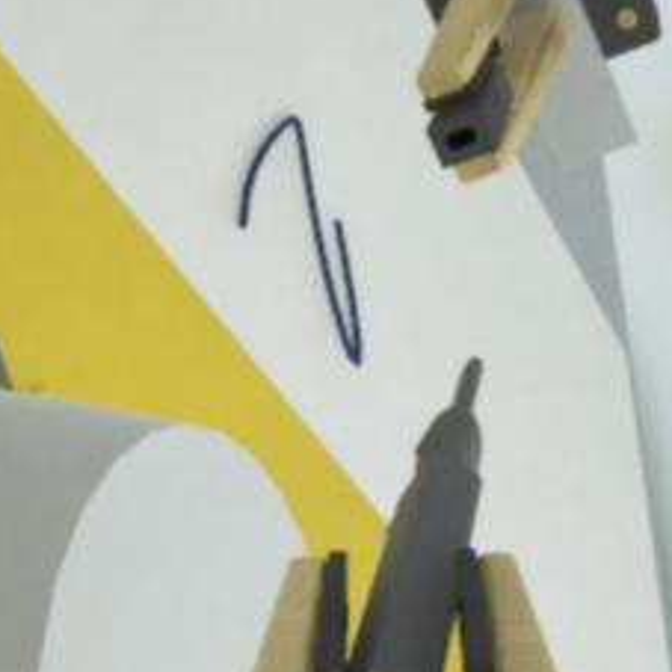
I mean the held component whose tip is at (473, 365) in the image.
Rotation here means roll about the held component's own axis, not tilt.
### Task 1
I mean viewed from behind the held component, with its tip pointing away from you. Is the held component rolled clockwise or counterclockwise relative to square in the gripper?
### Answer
Clockwise
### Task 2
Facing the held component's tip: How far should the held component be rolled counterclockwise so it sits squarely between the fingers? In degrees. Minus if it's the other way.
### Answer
-30
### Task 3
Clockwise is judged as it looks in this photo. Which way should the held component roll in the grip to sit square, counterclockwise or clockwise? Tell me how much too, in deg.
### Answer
Counterclockwise, 30°
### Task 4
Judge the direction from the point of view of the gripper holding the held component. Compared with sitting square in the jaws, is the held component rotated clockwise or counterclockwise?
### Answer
Clockwise
